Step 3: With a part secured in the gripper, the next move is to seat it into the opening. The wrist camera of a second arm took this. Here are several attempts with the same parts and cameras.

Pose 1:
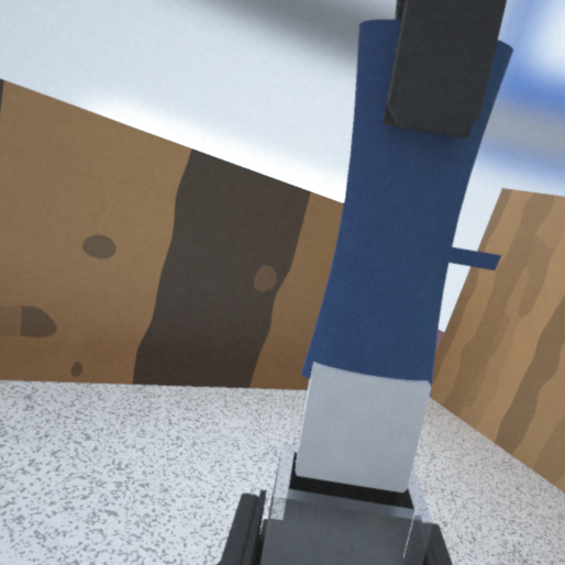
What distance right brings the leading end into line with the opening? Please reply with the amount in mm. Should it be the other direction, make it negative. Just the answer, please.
0.5
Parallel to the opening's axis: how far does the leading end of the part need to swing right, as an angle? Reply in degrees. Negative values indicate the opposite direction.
0
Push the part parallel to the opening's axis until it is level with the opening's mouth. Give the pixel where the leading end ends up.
(346, 482)

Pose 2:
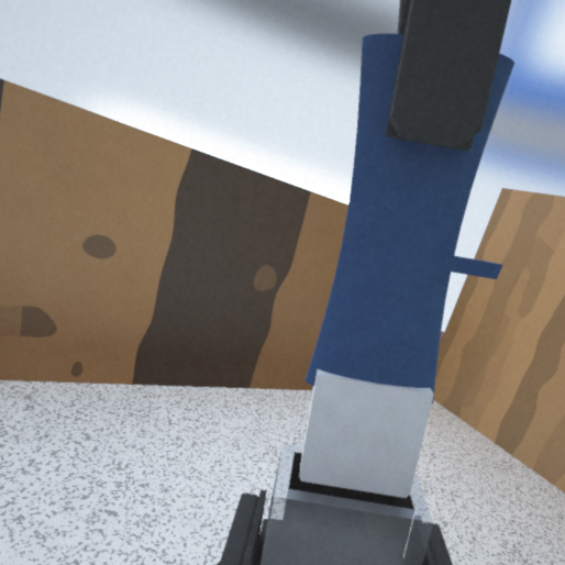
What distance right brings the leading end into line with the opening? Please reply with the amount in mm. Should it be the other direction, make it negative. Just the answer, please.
-0.2
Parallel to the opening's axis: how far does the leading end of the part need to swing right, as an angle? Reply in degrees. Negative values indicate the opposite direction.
0
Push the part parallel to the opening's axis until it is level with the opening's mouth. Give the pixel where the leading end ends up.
(350, 481)

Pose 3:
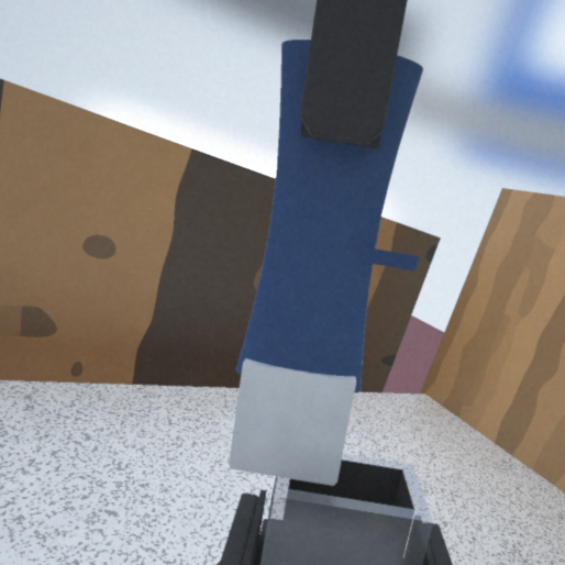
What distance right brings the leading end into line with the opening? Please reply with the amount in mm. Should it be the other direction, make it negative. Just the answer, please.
12.2
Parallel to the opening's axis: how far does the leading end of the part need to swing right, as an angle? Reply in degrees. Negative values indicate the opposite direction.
0
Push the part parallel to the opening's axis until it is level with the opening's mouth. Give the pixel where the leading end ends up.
(284, 465)

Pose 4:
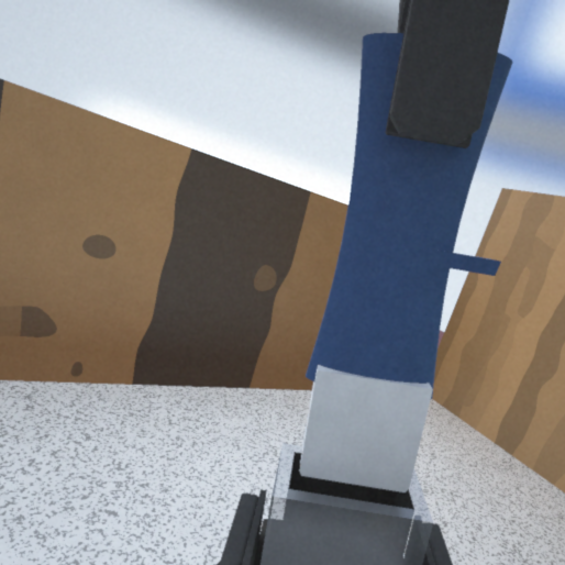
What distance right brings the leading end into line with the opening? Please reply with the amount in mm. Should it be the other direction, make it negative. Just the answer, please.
0.0
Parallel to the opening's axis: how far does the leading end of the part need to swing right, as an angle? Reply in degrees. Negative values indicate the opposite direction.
0
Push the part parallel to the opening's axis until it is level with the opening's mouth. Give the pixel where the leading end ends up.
(350, 478)

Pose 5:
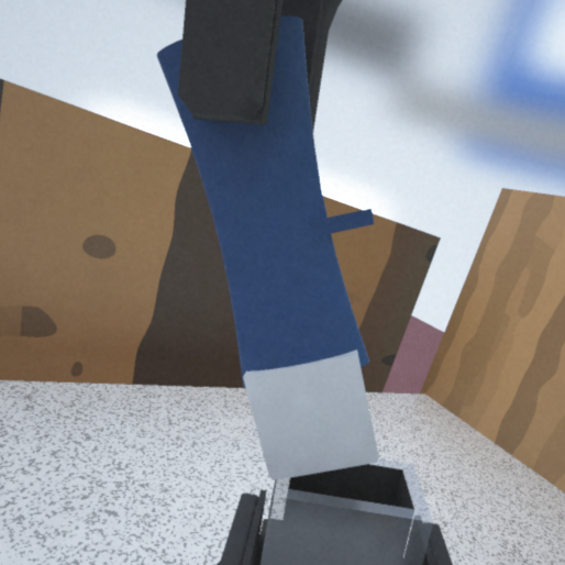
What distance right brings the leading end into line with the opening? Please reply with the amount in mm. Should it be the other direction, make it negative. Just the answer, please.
5.1
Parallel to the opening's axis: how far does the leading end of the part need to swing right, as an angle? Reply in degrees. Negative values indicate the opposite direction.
-21
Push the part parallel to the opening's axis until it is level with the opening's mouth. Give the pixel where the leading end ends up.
(321, 474)

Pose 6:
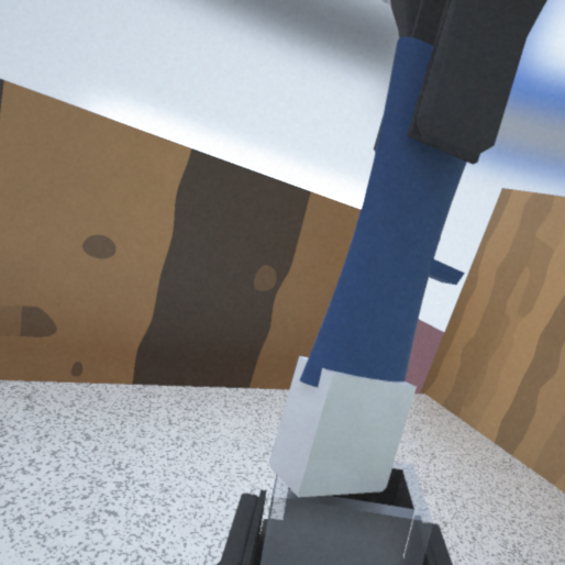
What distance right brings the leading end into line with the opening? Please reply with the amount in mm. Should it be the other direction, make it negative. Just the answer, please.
3.8
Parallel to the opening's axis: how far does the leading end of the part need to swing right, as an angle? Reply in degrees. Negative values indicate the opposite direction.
5
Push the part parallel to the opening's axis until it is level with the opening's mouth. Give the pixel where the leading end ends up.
(325, 491)

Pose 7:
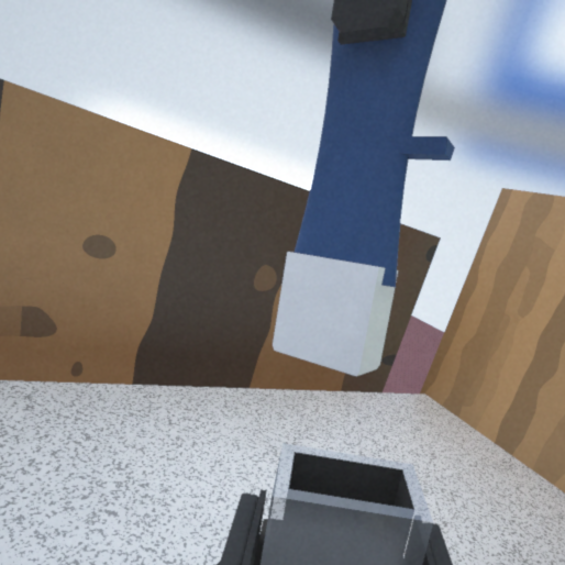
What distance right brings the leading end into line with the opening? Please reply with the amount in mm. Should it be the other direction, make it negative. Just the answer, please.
8.8
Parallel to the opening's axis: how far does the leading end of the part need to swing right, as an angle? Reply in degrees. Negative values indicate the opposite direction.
0
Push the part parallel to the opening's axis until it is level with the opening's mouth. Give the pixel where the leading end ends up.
(309, 446)

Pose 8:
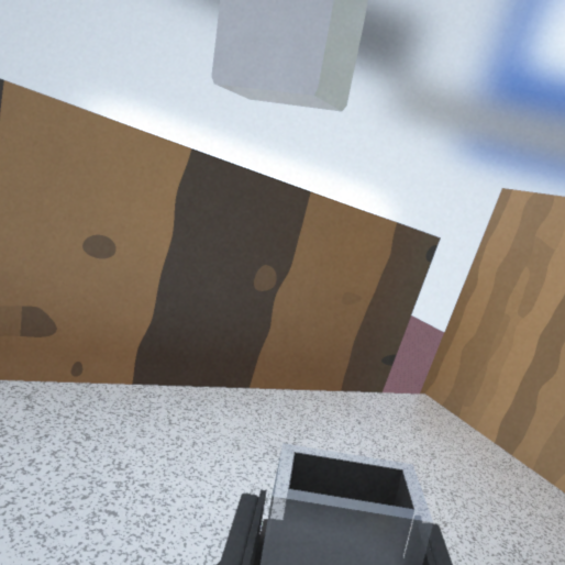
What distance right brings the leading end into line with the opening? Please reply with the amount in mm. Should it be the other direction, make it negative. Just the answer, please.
22.4
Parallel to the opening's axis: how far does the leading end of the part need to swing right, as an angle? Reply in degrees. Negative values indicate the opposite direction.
2
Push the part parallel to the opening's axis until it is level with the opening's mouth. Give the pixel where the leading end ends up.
(229, 455)
